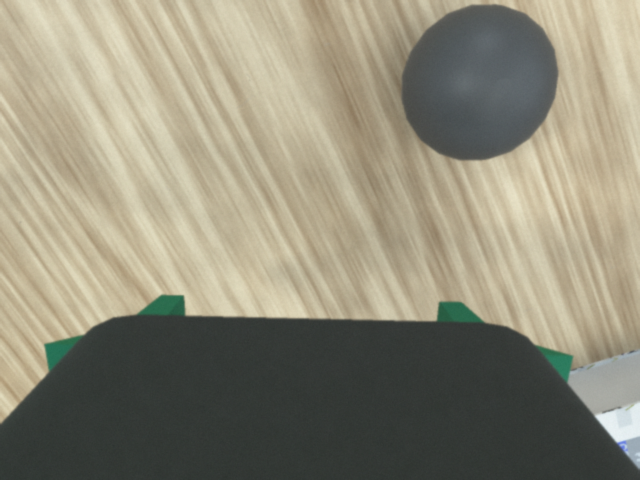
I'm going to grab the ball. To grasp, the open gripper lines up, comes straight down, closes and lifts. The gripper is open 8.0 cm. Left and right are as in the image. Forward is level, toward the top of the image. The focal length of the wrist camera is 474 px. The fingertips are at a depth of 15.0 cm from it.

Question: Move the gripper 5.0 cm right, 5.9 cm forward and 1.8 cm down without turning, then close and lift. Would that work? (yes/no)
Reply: yes

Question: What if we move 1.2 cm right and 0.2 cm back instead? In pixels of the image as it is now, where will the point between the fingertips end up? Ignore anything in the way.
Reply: (350, 315)

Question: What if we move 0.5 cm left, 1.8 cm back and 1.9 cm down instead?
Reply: (298, 332)
